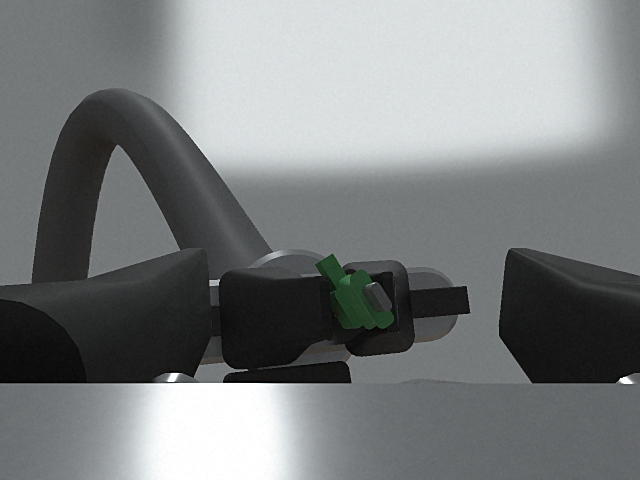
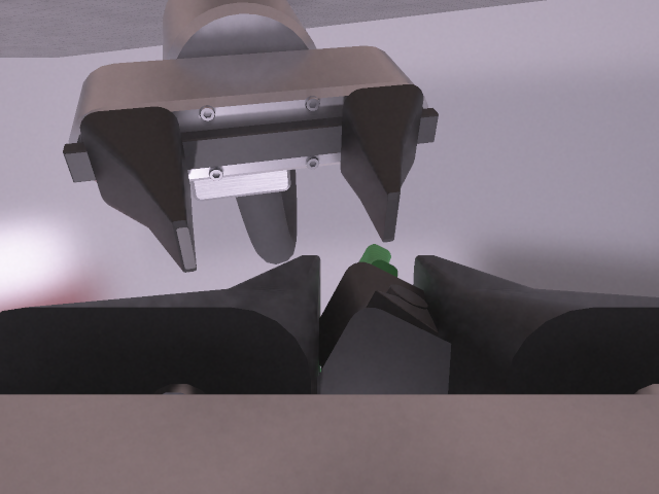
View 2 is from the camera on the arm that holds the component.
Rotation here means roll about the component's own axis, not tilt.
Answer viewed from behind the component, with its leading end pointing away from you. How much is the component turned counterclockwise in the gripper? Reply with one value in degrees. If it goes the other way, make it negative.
-27
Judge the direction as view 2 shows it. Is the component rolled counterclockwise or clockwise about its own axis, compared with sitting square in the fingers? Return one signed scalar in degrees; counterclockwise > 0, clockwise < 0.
-27
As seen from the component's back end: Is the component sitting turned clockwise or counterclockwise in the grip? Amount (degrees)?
clockwise, 27 degrees
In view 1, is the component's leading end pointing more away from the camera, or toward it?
toward
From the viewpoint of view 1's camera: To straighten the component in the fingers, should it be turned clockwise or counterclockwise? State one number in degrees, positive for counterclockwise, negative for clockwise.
-27
